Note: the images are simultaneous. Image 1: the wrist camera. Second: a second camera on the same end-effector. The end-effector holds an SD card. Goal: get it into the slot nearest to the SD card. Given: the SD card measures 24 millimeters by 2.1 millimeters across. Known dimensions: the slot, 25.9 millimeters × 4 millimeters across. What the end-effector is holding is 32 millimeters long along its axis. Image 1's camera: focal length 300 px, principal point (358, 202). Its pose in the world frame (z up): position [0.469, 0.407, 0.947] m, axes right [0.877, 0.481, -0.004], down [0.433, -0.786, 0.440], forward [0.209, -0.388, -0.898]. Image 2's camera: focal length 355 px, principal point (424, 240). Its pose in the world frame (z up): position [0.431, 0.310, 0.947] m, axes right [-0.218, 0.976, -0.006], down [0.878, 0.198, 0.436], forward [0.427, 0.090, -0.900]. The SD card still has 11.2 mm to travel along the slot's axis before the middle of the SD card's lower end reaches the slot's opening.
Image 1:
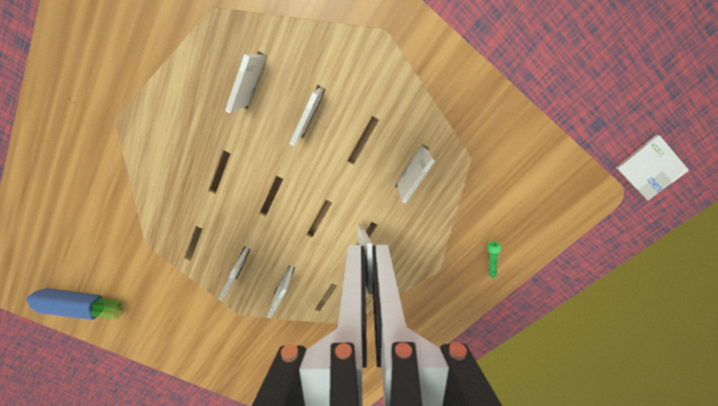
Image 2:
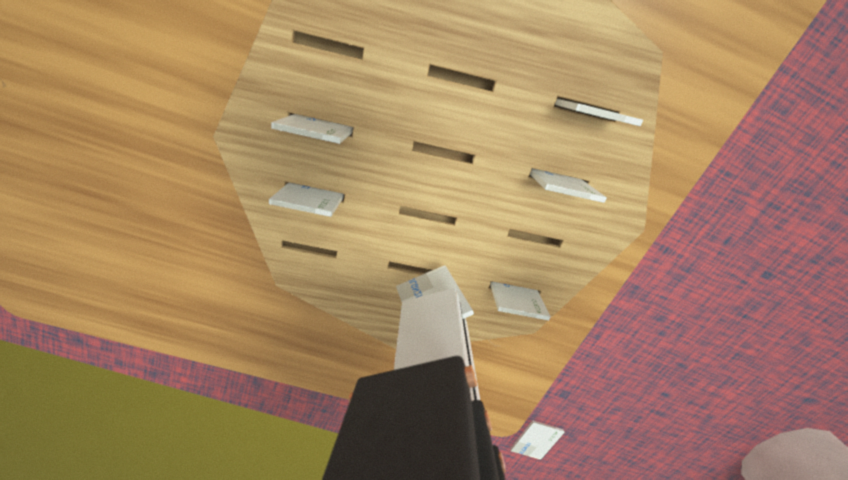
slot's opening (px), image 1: (363, 240)
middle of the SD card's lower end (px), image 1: (360, 245)
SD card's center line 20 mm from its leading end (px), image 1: (366, 259)
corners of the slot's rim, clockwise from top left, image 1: (371, 222), (377, 224), (356, 257), (350, 255)
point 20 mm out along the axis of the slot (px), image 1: (364, 261)
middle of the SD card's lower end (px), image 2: (421, 277)
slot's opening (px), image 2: (414, 270)
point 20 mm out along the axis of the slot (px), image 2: (413, 294)
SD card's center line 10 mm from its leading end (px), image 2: (427, 290)
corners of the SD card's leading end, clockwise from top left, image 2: (395, 285), (445, 264), (446, 268), (397, 289)
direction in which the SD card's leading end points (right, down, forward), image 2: [-0.28, -0.48, 0.83]
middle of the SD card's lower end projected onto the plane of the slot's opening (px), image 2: (421, 264)
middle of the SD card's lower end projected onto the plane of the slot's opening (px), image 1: (360, 234)

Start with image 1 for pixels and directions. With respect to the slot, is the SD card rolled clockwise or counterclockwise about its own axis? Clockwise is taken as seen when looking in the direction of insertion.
counterclockwise

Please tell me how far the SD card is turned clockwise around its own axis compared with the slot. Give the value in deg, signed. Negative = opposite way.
-30

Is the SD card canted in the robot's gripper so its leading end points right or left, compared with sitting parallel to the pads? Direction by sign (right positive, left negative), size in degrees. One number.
-8

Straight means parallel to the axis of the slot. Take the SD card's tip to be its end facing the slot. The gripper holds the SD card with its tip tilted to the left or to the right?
The tip is tilted to the left.

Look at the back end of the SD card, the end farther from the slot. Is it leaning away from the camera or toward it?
Toward it

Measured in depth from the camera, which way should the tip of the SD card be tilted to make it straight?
Toward the camera

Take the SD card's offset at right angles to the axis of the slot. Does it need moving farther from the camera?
Yes.

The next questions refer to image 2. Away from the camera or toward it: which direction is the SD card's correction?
Away from the camera.
